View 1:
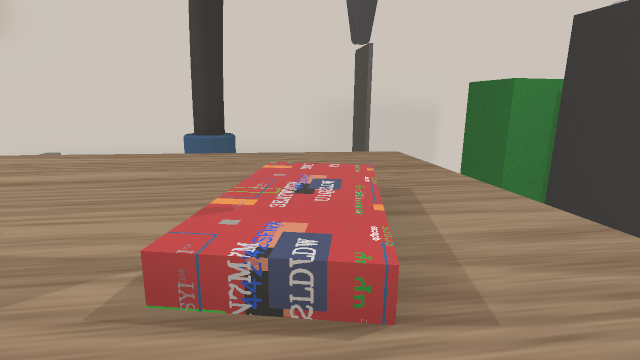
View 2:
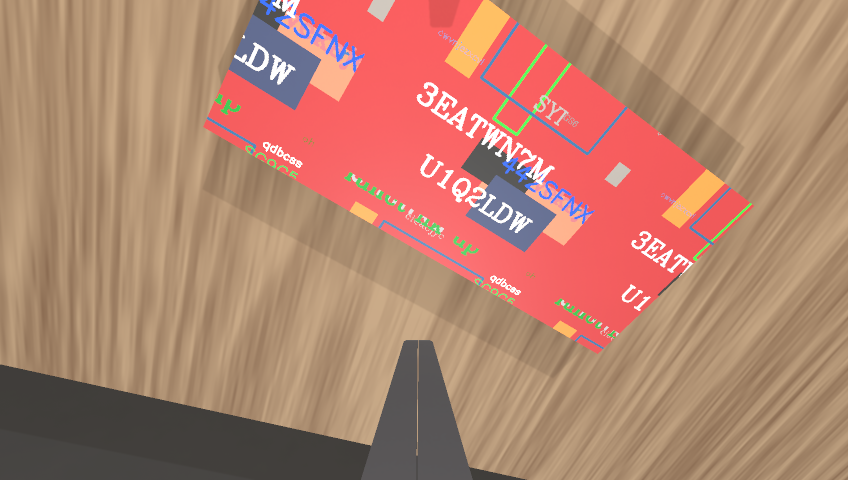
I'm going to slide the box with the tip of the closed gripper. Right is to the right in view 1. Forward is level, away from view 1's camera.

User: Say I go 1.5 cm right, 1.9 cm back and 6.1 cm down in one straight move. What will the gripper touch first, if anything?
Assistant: Nothing
